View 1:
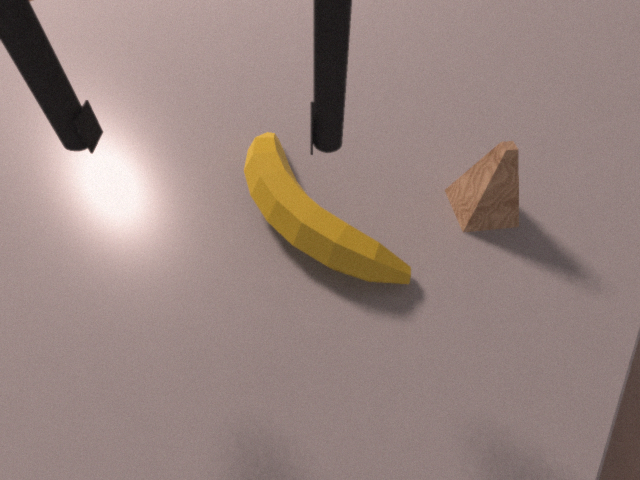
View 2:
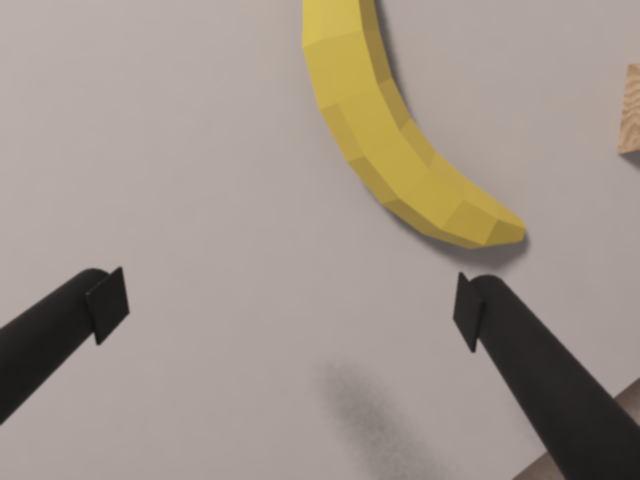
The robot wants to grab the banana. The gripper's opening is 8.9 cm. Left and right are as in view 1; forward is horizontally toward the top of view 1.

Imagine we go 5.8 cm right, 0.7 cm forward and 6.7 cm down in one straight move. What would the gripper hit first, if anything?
Nothing
